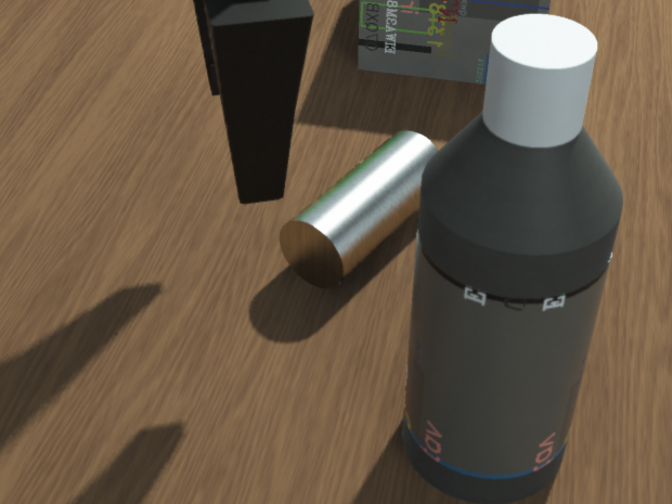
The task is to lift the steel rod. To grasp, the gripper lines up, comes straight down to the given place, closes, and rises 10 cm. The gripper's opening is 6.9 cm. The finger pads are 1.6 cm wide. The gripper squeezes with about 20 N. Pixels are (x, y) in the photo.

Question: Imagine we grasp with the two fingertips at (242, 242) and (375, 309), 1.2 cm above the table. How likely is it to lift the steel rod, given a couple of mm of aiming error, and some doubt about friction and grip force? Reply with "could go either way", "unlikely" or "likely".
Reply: could go either way
